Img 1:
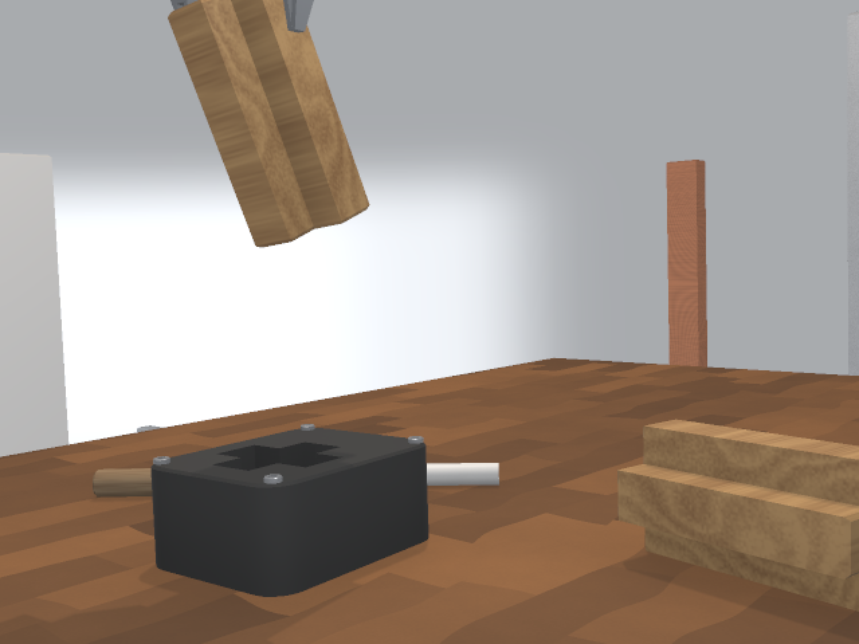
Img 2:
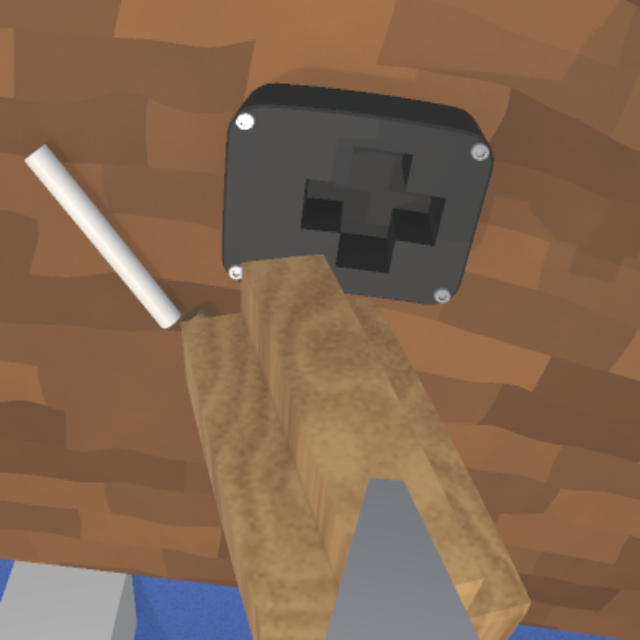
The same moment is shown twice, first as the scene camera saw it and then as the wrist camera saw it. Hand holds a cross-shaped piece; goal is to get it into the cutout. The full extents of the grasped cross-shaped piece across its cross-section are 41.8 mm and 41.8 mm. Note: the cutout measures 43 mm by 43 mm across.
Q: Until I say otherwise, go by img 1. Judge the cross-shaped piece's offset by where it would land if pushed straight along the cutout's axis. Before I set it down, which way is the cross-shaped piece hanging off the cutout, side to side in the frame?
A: Right
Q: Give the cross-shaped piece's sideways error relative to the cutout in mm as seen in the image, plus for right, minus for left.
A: +14.8 mm
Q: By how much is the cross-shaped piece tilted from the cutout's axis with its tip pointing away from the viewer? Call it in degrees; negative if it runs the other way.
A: 10.0
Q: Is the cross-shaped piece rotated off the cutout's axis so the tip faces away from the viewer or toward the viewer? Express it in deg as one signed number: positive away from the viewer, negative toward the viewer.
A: 10.0
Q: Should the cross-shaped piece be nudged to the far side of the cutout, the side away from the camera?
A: No
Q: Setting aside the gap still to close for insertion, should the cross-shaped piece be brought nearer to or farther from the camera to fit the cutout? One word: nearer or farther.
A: nearer
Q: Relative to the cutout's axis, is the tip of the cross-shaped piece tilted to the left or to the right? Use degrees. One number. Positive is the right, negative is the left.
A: 17.8
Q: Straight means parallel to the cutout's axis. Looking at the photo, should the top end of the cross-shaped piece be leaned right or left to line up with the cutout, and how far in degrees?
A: Right, 17.8°
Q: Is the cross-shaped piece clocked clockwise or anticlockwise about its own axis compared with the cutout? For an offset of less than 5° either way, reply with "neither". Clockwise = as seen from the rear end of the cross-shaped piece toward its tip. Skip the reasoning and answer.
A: neither
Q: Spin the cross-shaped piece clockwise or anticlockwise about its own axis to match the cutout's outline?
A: clockwise
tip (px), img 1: (312, 225)
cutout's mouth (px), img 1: (278, 455)
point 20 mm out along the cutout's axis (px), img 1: (275, 396)
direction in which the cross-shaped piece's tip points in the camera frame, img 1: [0.31, 0.91, 0.27]
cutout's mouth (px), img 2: (372, 212)
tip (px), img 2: (277, 333)
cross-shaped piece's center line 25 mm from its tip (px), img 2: (307, 410)
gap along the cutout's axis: 77.4 mm
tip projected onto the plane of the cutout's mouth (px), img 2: (302, 206)
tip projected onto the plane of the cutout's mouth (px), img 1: (321, 444)
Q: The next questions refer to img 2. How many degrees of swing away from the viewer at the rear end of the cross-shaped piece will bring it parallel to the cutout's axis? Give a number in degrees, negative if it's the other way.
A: -6.8
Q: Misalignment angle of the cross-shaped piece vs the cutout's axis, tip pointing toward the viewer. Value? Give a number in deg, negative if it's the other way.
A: 6.8
